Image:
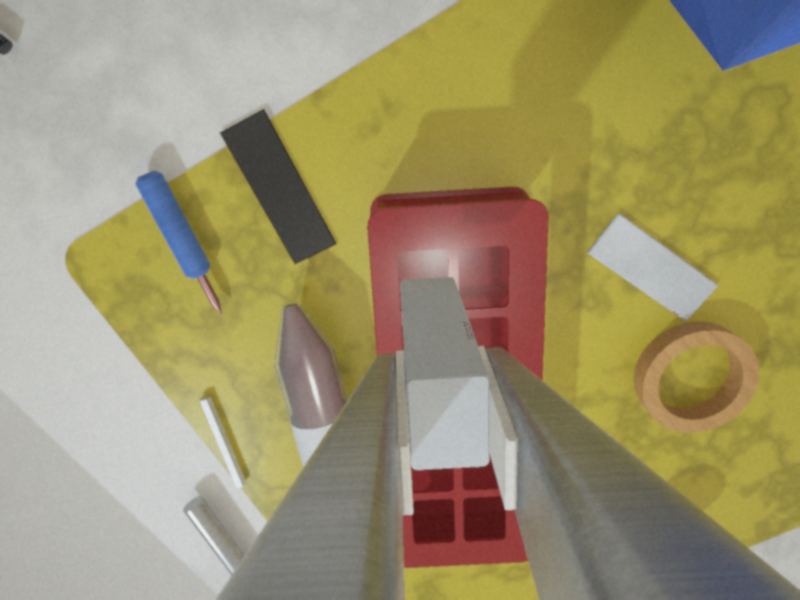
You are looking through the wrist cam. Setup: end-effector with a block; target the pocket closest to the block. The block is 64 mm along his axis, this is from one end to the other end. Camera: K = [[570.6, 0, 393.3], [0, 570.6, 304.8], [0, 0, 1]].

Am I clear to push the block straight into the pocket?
Yes. It's lined up and straight, so push it straight in.
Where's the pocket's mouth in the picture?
(423, 281)
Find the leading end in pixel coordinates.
(428, 311)
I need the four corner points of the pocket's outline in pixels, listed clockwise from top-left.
(396, 251), (447, 248), (449, 310), (400, 313)
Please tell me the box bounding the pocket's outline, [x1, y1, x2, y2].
[396, 248, 449, 313]
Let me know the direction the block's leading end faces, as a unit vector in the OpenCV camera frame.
[-0.01, -0.35, 0.94]
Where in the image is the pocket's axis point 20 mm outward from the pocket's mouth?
(426, 300)
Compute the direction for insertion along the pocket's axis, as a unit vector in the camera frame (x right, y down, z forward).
[-0.01, -0.35, 0.94]
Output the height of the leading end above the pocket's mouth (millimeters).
30 mm
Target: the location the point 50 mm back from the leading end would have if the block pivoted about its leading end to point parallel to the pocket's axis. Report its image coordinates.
(442, 389)
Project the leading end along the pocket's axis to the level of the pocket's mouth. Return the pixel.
(423, 281)
